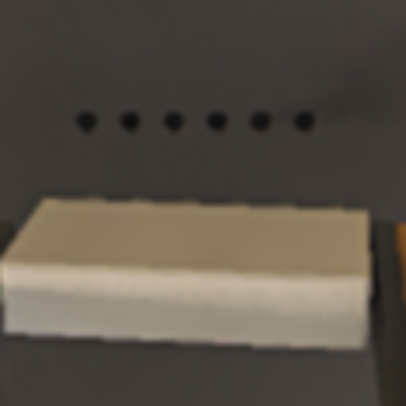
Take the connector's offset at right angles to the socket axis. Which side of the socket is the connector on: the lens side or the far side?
the far side
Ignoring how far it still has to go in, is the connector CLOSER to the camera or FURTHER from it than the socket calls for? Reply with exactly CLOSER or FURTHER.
FURTHER
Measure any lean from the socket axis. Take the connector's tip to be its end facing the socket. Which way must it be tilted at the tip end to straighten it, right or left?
left
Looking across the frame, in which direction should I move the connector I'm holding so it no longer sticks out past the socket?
To the left.
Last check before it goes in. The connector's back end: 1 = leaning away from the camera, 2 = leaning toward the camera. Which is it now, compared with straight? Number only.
2
